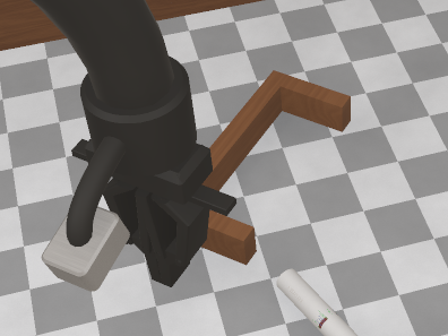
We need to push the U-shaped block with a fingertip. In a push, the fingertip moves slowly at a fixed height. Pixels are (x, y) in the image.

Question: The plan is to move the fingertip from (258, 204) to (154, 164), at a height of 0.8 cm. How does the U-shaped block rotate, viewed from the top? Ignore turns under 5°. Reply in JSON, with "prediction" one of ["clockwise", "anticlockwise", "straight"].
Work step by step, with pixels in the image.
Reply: In the image, it goes mostly left.
The center of mass is at (245, 156).
The push's line passes below the center of mass.
Pushing left, below the center of mass, turns it clockwise.
Answer: {"prediction": "clockwise"}
